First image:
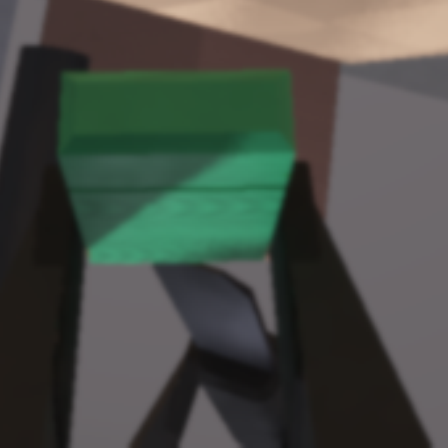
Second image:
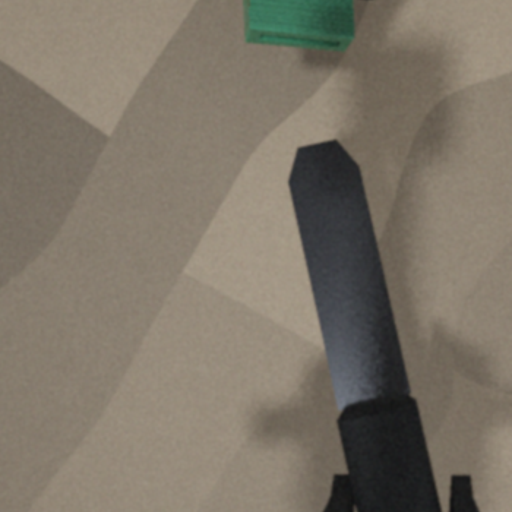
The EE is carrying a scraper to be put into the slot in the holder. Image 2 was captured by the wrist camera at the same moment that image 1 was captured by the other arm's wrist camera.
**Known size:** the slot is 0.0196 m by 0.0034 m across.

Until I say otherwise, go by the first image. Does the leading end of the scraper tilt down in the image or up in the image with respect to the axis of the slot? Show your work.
Leading end at (195, 263)
50 mm back along its center line: (229, 338)
If it were straight, that would be at (192, 315)
The difference has a component of 23.4 px down in the image
At about 5.4 px/mm, that's 23.4 / 5.4 = 4.3 mm
Its rear end leans asin(4.3 / 50) = 5° that way, so its leading end points up in the image
Answer: up

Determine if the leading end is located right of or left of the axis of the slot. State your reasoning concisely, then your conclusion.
Leading end at (195, 263), slot at (177, 230)
Gap along the axis ≈ 25.2 mm
Pushed straight in, it lands at (197, 227)
Its miss has a component of 19.7 px right
Scale that way ≈ 6.72 px/mm
Offset = 19.7 / 6.72 = 2.9 mm
Answer: right

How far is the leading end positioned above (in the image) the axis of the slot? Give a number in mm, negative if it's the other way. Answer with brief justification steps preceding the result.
Leading end at (195, 263), slot at (177, 230)
Gap along the axis ≈ 25.2 mm
Pushed straight in, it lands at (197, 227)
Its miss has a component of 2.5 px up in the image
Scale that way ≈ 7.0 px/mm
Offset = 2.5 / 7.0 = 0.4 mm
Answer: +0.4

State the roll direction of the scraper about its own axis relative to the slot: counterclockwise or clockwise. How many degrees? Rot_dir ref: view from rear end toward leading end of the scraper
20 degrees counterclockwise

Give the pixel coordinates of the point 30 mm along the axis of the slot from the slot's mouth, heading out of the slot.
(177, 271)

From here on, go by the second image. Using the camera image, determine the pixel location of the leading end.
(317, 143)

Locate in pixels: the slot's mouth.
(300, 41)

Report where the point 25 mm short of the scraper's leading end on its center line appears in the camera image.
(339, 241)

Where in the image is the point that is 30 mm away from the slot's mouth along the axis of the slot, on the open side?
(306, 162)

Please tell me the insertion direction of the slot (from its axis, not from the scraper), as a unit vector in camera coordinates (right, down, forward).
[-0.06, -1.00, 0.03]

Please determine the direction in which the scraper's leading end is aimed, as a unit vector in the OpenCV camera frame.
[-0.23, -0.97, 0.05]

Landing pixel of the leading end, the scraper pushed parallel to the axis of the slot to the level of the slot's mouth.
(311, 42)

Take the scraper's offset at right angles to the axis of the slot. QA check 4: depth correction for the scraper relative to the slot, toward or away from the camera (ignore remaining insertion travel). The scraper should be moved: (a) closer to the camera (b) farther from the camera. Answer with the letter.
a

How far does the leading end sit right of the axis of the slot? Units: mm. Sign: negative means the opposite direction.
+2.8
